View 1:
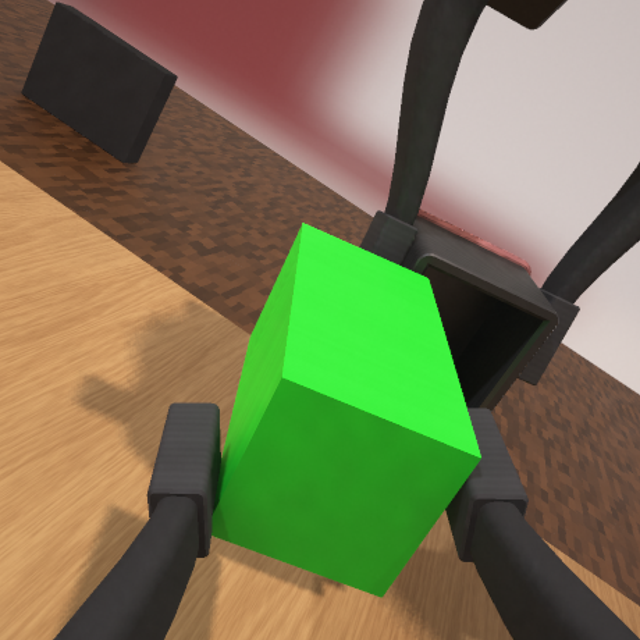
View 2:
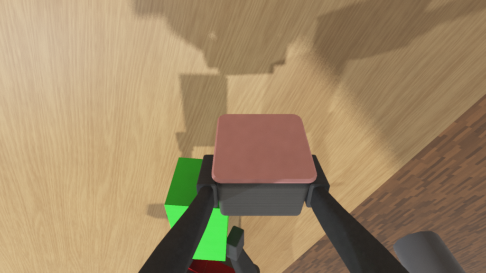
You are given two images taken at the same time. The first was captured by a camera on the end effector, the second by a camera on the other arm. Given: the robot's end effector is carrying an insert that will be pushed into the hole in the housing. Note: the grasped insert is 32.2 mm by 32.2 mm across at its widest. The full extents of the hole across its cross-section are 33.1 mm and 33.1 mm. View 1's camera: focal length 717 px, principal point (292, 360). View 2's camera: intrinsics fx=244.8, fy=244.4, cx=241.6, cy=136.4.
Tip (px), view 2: (201, 181)
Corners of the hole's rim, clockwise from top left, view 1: (429, 268), (544, 322), (470, 422), (361, 376)
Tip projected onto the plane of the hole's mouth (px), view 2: (200, 179)
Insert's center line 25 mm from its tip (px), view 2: (203, 204)
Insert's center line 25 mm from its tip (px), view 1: (336, 358)
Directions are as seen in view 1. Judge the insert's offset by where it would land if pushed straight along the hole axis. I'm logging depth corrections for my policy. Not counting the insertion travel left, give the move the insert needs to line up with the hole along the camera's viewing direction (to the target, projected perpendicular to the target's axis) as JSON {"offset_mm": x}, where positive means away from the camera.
{"offset_mm": 20.5}
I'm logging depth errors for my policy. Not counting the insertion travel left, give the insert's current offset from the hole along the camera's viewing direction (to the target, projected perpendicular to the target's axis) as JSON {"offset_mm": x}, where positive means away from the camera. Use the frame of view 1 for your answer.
{"offset_mm": -20.5}
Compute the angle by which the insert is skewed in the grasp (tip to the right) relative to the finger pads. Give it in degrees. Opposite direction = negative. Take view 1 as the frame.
3
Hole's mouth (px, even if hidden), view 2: (258, 182)
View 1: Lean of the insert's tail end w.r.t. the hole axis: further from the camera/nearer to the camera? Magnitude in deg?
3° nearer
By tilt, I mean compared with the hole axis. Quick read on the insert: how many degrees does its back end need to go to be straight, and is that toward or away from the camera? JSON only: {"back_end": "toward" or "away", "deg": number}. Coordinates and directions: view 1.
{"back_end": "away", "deg": 3}
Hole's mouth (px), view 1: (451, 350)
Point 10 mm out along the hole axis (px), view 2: (257, 192)
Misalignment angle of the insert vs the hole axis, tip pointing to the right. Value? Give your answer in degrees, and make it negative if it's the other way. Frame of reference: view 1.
3
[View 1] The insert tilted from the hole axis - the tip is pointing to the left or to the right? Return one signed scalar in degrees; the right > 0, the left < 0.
3
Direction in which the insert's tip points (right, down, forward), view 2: [0.07, -0.72, -0.69]
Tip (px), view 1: (336, 308)
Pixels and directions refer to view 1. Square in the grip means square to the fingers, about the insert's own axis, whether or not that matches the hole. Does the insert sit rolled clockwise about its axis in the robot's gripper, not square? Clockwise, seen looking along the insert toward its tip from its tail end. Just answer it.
Yes
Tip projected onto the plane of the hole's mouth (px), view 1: (336, 306)
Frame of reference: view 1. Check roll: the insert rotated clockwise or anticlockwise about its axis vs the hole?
Anticlockwise
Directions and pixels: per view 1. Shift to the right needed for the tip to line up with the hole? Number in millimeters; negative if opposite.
24.3
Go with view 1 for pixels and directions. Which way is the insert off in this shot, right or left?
It's off to the left.
